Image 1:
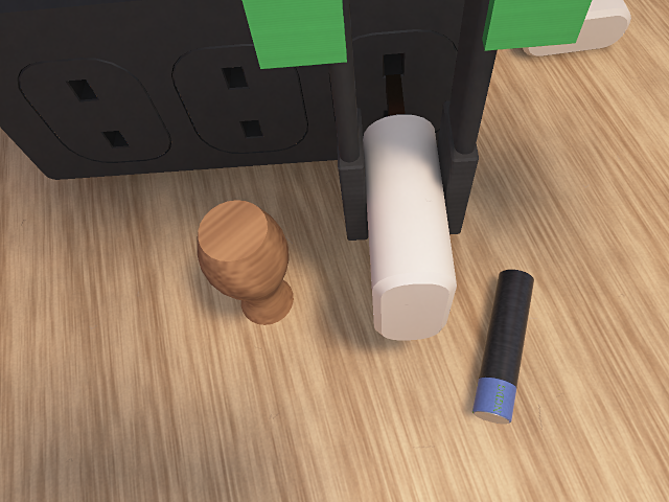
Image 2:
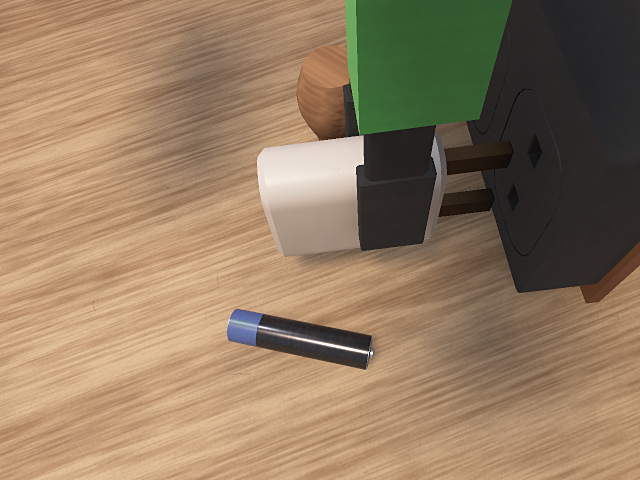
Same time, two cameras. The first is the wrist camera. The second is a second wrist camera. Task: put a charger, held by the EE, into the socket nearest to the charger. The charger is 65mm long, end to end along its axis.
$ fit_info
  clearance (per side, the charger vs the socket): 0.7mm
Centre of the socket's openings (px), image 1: (393, 94)
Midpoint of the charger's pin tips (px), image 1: (392, 109)
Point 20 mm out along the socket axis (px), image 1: (398, 147)
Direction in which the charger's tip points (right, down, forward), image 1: [-0.02, -0.88, 0.47]
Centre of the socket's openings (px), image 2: (522, 177)
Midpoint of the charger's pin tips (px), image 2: (500, 178)
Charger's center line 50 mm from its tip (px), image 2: (320, 200)
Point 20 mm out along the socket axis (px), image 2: (450, 186)
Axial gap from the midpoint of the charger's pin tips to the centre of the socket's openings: 6.0 mm
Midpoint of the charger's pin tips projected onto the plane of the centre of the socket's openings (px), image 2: (521, 175)
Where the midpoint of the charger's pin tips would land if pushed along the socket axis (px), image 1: (391, 94)
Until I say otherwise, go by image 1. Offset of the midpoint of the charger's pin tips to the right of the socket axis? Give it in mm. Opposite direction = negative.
-0.6
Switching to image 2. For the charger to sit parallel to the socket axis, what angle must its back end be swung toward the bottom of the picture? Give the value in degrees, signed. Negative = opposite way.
-0.1
